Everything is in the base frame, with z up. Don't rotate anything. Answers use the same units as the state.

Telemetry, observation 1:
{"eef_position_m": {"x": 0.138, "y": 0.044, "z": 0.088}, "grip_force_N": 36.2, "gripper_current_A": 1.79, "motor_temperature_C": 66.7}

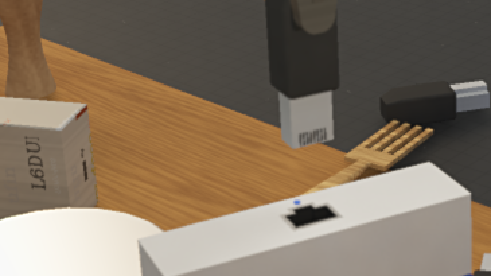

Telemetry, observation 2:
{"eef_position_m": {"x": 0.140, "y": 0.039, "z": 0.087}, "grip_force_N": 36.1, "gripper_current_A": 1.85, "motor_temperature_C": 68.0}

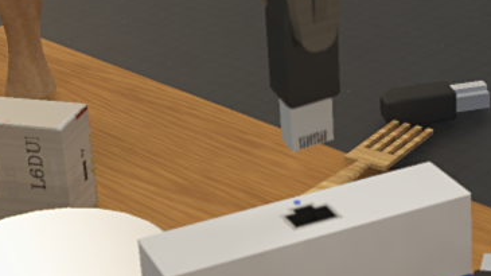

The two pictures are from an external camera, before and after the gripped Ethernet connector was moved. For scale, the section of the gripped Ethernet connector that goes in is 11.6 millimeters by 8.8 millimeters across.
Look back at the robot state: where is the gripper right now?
{"x": 0.140, "y": 0.039, "z": 0.087}
